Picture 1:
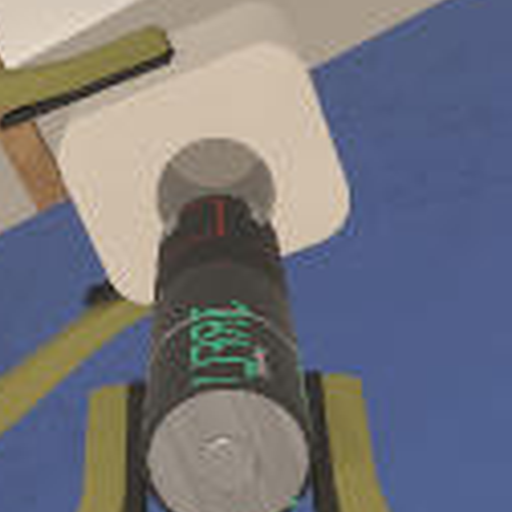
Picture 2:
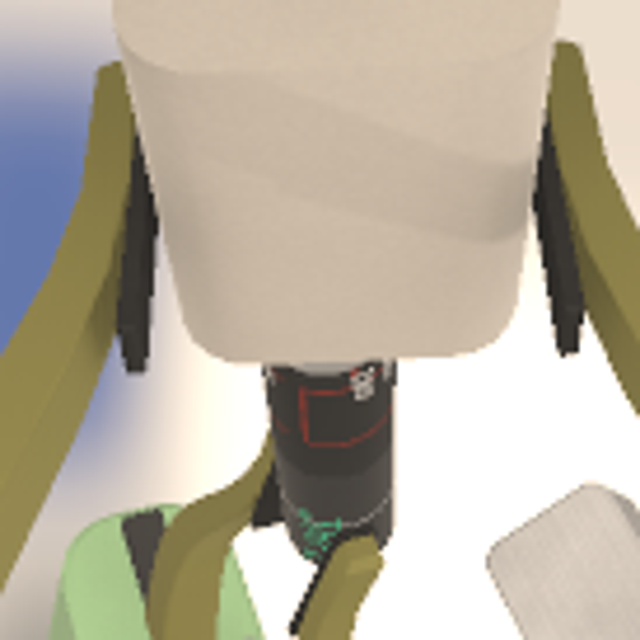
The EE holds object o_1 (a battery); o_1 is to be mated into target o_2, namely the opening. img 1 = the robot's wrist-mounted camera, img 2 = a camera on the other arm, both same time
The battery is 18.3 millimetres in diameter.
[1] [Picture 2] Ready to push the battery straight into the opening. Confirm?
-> Yes. It's lined up and straight, so guide it straight in.

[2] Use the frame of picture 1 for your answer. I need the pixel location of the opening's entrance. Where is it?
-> (215, 198)

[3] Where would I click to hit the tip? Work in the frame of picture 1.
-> (218, 254)

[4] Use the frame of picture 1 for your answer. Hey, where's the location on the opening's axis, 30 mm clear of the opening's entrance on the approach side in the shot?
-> (218, 256)

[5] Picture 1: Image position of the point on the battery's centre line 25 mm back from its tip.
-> (221, 316)

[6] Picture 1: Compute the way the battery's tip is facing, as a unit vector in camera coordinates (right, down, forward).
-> [0.01, -0.50, 0.87]

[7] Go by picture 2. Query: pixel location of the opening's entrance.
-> (313, 180)

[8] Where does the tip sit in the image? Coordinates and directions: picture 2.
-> (325, 317)

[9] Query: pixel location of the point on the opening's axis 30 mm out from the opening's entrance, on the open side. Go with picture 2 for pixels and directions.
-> (324, 319)

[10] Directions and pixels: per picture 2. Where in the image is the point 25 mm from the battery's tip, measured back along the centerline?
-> (331, 406)

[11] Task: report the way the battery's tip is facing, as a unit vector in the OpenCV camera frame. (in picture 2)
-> [-0.05, -0.59, -0.80]

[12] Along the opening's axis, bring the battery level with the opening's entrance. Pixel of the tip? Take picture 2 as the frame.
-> (315, 179)

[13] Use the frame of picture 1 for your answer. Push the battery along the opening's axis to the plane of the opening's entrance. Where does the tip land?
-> (216, 196)
